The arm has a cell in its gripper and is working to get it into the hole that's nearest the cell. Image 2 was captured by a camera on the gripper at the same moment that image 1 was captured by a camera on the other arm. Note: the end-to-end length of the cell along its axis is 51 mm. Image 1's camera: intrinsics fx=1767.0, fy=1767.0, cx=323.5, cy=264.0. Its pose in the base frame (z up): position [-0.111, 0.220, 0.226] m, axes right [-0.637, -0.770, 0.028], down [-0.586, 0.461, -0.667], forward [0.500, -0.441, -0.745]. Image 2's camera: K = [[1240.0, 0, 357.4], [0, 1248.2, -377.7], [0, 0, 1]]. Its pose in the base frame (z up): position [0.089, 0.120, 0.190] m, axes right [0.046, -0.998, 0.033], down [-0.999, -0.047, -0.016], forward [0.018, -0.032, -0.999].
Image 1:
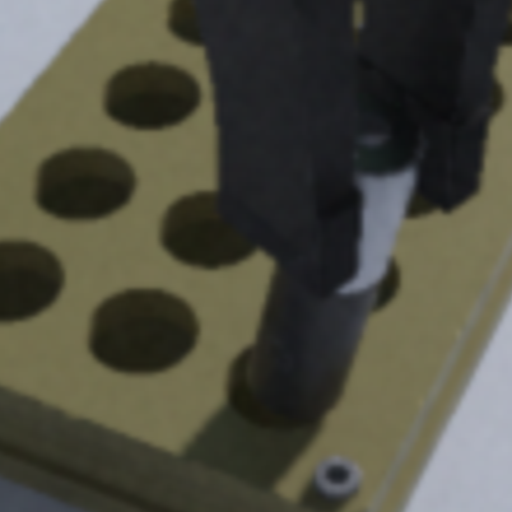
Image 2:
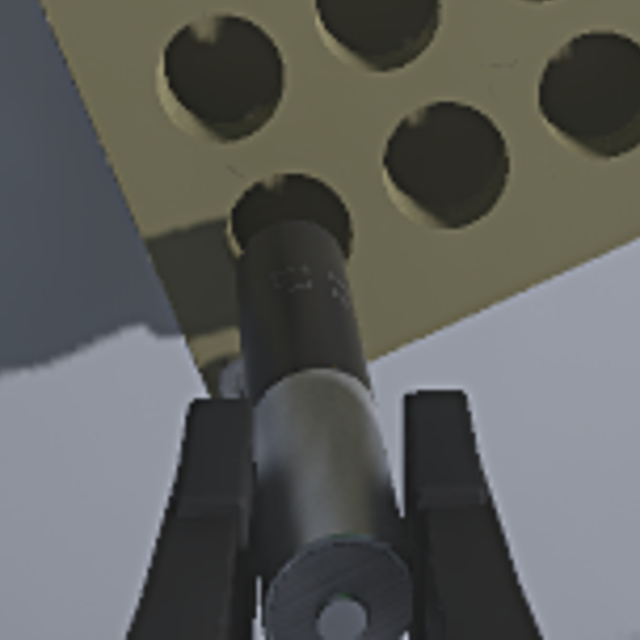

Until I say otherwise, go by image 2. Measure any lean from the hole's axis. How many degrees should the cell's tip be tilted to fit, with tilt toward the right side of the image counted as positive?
7°
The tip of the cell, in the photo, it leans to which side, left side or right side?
left
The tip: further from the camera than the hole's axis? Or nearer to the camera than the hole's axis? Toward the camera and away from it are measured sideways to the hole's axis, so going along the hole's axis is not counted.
Further
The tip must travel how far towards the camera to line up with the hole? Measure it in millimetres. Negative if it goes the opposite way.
3
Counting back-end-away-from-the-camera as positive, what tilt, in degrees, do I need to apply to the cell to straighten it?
-6 degrees
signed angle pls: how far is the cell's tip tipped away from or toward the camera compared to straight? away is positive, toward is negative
-6°
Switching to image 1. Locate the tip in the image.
(295, 379)
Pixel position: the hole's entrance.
(281, 383)
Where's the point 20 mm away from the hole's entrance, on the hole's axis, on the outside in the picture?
(283, 292)
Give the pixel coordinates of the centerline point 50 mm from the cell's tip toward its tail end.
(368, 132)
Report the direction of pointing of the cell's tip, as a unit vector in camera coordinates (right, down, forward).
[-0.19, 0.65, 0.74]
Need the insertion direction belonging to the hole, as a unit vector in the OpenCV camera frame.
[-0.03, 0.67, 0.74]
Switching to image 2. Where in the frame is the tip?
(289, 270)
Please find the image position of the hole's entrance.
(289, 237)
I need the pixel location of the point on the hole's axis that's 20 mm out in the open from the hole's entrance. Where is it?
(285, 319)
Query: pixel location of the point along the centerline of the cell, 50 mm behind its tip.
(340, 609)
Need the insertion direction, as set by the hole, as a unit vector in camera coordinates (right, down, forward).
[-0.03, 0.02, 1.00]
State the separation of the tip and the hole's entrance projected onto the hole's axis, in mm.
3 mm
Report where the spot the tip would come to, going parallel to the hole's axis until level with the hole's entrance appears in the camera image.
(290, 258)
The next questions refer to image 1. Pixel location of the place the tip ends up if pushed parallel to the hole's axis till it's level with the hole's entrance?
(295, 393)
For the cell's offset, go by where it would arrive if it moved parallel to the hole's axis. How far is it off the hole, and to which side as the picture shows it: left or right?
2 mm to the right
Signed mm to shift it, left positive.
2 mm
